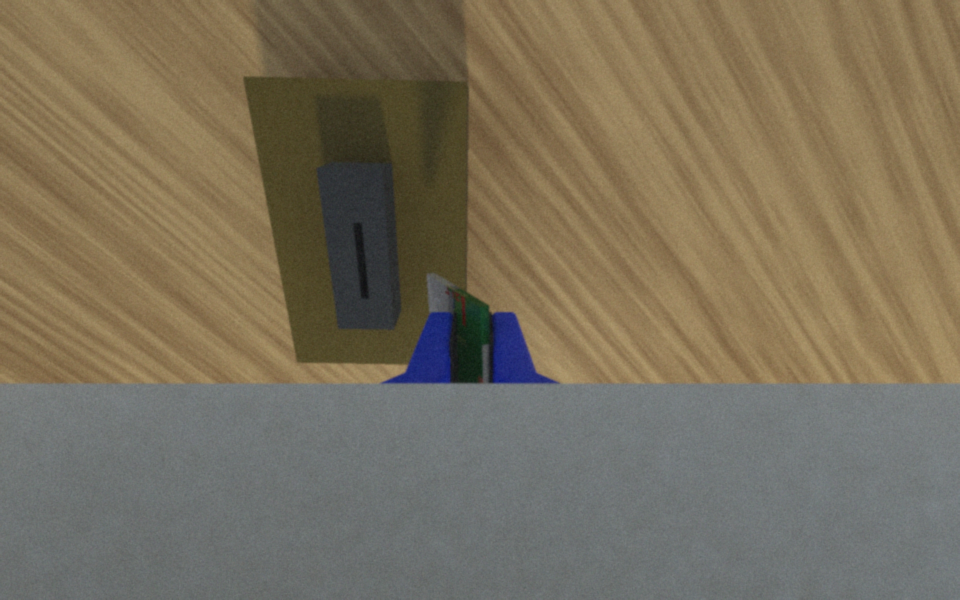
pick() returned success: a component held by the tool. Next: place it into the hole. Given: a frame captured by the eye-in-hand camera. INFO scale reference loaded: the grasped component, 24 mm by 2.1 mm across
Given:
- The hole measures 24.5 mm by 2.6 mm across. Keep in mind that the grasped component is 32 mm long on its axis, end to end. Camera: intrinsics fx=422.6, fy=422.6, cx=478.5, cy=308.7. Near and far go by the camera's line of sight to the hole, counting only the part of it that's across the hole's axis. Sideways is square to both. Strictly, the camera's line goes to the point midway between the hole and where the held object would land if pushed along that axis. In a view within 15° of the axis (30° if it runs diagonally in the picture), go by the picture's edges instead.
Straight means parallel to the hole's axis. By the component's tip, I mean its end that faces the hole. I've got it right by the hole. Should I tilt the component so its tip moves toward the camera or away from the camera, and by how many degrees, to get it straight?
Tip toward the camera, 18.6°

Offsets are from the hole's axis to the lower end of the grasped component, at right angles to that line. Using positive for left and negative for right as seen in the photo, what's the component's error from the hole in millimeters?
-25 mm

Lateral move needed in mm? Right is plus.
-25 mm

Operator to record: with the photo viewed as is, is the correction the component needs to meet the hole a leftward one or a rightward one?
Leftward

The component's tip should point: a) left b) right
b
